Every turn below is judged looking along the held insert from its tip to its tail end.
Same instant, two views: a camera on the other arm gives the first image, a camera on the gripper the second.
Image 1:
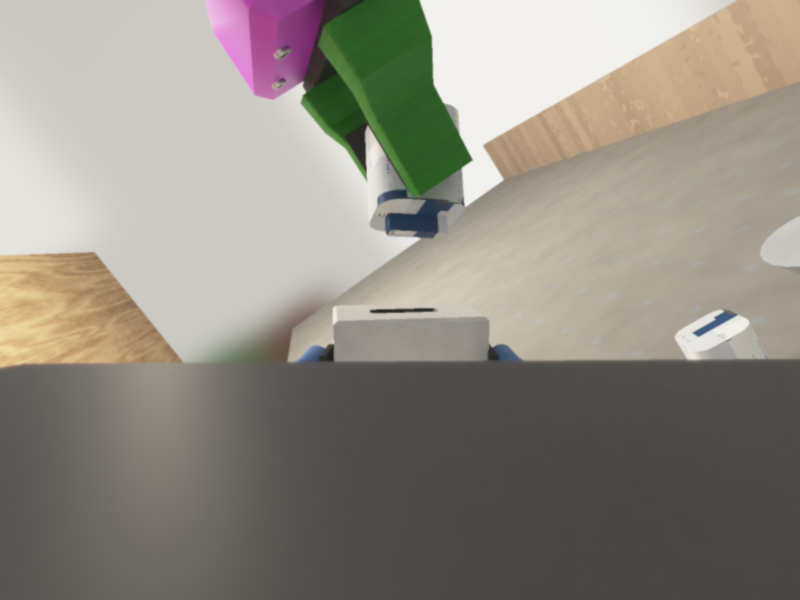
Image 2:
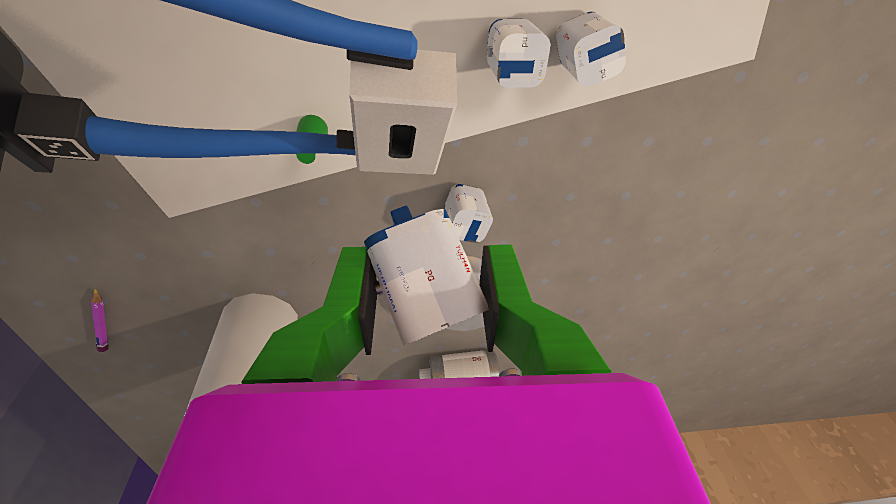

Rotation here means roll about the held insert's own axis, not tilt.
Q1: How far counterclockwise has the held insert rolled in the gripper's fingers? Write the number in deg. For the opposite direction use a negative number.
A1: 1
